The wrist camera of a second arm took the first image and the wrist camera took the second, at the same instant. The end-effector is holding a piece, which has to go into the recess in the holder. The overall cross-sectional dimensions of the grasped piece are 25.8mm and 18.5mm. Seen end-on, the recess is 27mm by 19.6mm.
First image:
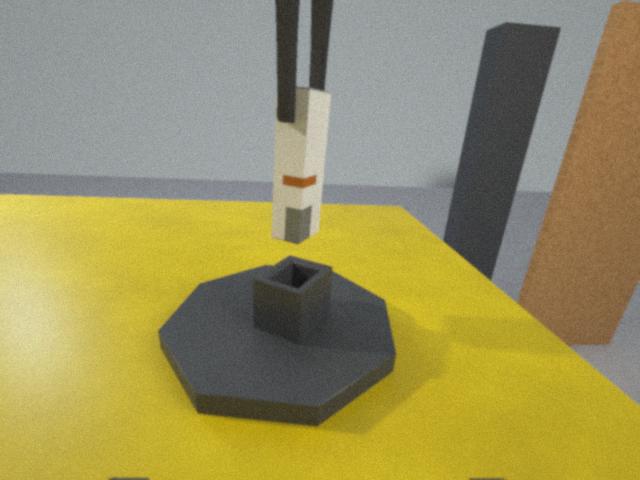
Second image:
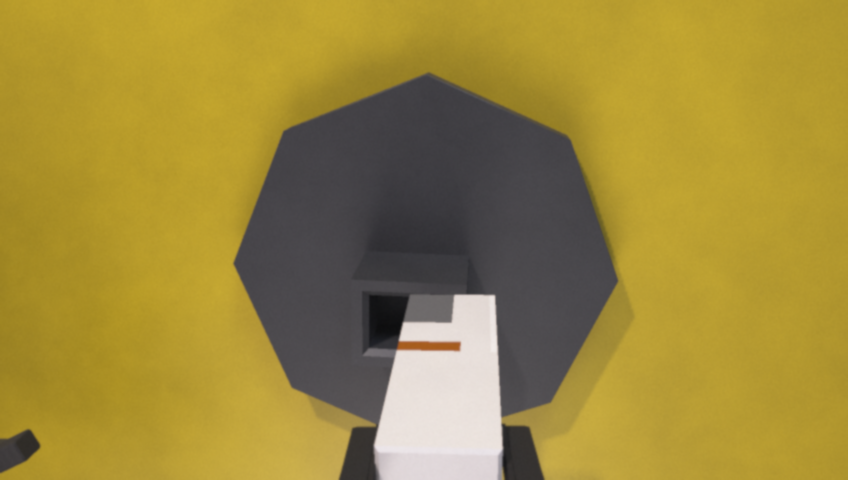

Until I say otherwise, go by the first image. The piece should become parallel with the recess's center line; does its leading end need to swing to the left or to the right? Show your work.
Leading end at (295, 235)
50 mm back along its center line: (301, 152)
If it were straight, that would be at (298, 151)
The difference has a component of 3.0 px to the right
At about 1.79 px/mm, that's 3.0 / 1.79 = 1.7 mm
Its rear end leans asin(1.7 / 50) = 2° that way, so its leading end points to the left
=> right

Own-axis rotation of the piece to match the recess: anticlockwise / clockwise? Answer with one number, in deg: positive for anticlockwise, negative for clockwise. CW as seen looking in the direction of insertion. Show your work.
Across its leading end, its midline runs from (283, 232) to (307, 238)
Matched to the recess, that would run from (284, 232) to (307, 238)
So it's rolled about 2° anticlockwise
=> -2

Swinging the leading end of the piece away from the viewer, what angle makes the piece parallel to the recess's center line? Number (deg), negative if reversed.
-1

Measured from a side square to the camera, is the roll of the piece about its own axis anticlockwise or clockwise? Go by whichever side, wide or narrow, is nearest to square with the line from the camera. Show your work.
Across its leading end, its midline runs from (283, 232) to (307, 238)
Square to the camera, that would run from (282, 234) to (309, 236)
So it's rolled about 27° clockwise
=> clockwise

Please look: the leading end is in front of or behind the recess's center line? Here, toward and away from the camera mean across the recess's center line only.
behind

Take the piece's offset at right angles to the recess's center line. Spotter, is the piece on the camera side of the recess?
No
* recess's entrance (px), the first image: (294, 272)
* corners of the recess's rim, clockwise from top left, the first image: (267, 277), (292, 260), (320, 267), (297, 286)
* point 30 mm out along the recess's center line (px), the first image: (296, 223)
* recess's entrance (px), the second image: (407, 326)
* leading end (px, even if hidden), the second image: (452, 321)
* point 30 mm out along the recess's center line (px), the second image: (397, 365)
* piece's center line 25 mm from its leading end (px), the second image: (449, 358)
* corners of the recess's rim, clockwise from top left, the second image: (368, 296), (448, 300), (447, 354), (368, 350)
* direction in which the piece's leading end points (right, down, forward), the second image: [0.07, -0.31, 0.95]
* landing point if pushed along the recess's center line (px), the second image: (454, 302)
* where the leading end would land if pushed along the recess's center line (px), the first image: (294, 259)
